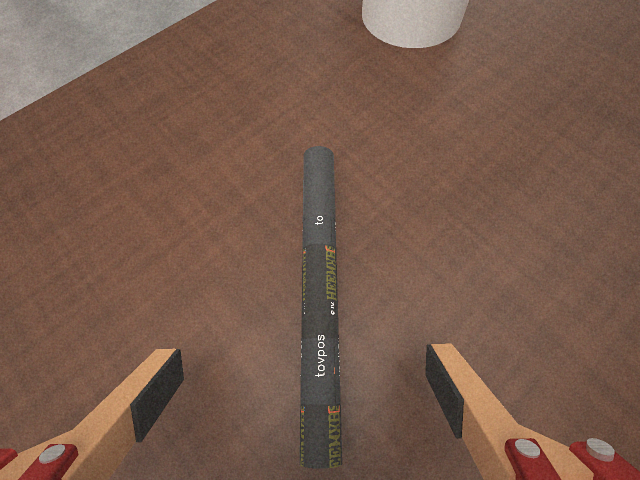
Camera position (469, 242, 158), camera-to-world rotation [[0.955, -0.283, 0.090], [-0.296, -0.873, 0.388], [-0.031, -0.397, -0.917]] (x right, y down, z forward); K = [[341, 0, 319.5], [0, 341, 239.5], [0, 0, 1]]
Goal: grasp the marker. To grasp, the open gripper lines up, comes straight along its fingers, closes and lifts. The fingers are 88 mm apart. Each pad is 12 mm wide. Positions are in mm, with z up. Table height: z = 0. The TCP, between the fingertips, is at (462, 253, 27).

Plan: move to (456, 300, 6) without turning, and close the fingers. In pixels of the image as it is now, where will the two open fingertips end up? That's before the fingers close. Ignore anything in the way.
(172, 269) and (358, 265)

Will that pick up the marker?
Yes
